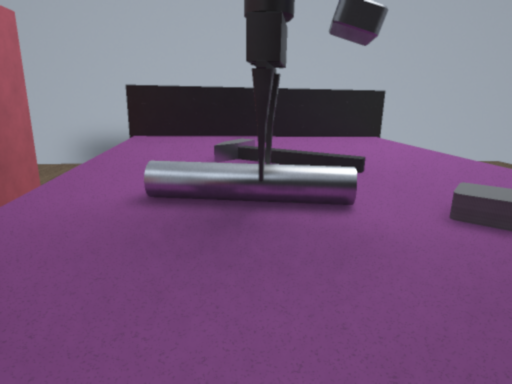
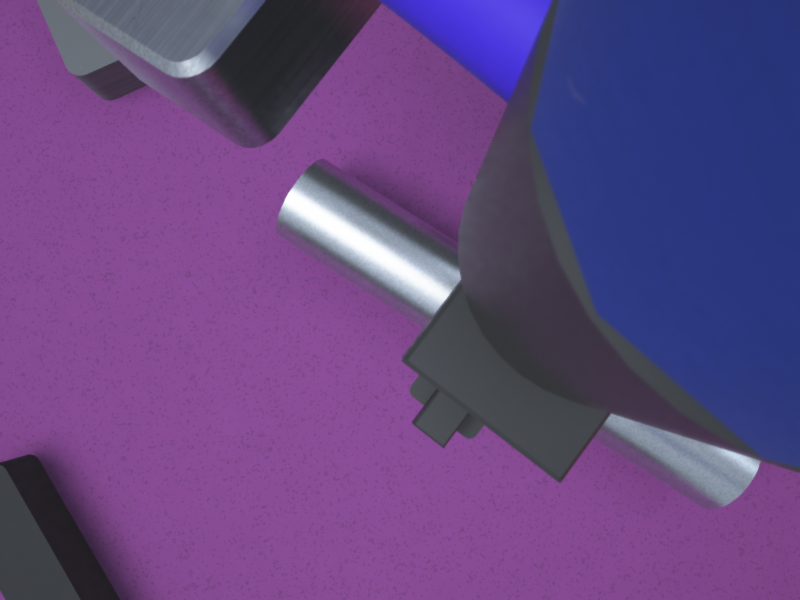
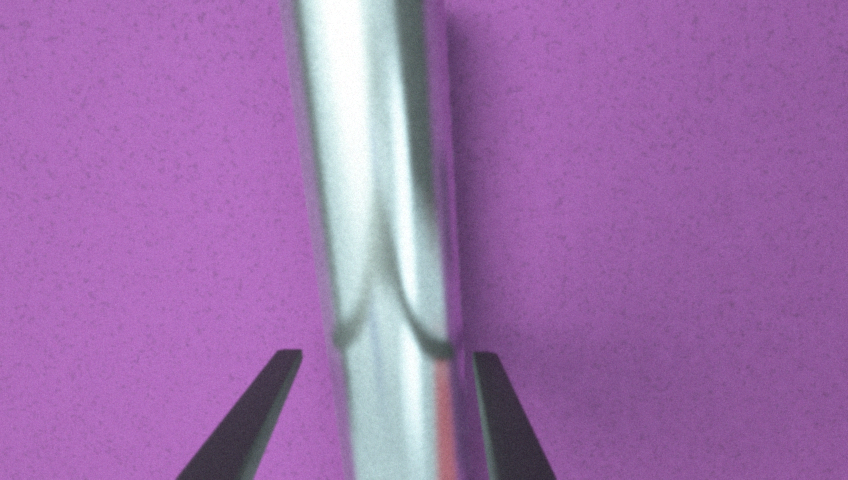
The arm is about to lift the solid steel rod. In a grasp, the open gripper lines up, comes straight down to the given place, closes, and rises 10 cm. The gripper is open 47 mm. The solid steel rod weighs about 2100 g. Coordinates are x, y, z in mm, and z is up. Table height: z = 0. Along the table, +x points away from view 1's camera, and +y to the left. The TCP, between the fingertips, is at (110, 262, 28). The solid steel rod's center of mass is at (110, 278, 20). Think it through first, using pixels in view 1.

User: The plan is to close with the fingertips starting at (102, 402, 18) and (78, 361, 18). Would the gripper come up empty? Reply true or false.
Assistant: Open fingertips: (131, 184) and (164, 190)
Their height above the table: 18 mm
Way in: clear.
Between the pads: nothing. They close 3 mm to the side of it.
Answer: true
